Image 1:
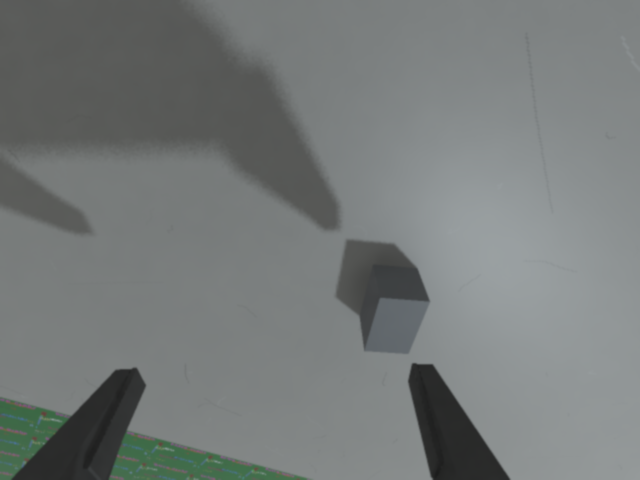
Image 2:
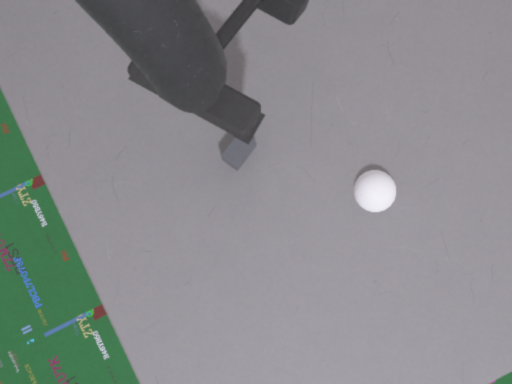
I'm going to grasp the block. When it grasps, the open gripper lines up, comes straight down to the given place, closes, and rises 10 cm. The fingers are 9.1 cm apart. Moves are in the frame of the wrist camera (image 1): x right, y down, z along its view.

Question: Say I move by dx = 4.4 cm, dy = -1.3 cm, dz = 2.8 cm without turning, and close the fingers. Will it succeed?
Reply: Yes
